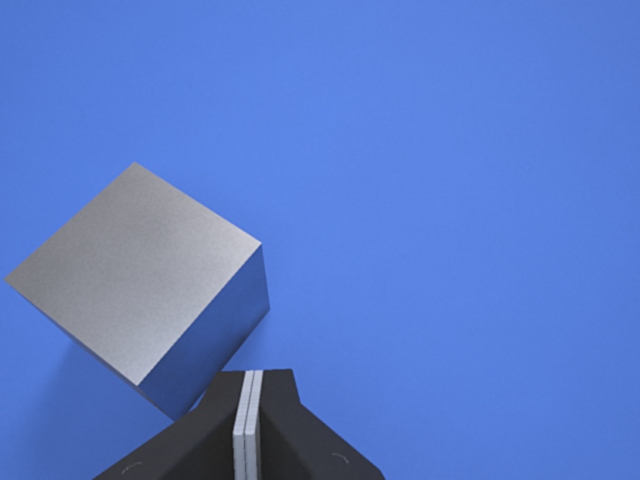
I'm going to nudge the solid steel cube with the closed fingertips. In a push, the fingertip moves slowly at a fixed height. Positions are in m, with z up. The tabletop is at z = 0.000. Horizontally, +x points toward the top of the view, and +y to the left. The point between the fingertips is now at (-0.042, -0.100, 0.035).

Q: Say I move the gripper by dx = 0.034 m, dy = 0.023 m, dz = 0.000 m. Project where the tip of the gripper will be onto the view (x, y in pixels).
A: (188, 298)

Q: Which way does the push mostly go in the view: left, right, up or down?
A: up

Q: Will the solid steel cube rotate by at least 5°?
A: Yes

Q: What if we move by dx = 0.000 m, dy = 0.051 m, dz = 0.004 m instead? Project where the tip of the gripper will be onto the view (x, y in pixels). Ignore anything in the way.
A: (67, 405)
